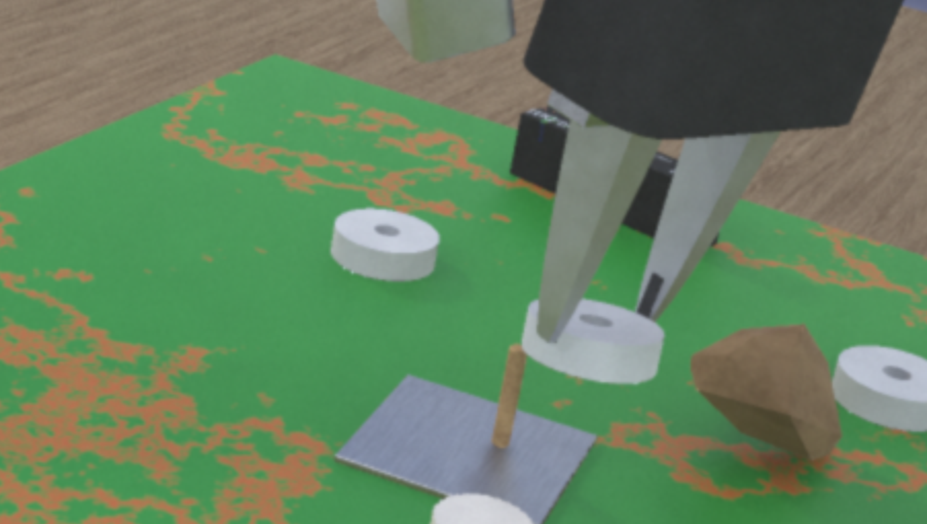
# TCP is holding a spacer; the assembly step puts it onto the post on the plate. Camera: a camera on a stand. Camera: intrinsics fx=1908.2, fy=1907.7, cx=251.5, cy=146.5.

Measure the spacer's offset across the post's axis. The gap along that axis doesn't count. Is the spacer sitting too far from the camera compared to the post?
No
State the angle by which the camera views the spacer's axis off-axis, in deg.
72
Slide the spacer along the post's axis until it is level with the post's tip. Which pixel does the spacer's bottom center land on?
(581, 392)
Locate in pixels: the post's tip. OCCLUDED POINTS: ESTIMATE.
(519, 347)
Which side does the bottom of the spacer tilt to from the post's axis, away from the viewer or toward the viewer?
toward
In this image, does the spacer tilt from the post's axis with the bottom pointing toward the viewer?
yes
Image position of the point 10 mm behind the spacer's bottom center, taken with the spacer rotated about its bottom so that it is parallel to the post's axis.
(594, 330)
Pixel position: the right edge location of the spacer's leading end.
(656, 372)
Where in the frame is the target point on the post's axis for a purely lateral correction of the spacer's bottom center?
(525, 314)
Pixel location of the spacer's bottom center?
(588, 358)
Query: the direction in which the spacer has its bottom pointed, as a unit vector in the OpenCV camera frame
[-0.15, 0.96, 0.23]
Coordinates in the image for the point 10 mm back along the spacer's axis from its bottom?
(594, 328)
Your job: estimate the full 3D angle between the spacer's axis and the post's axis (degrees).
8
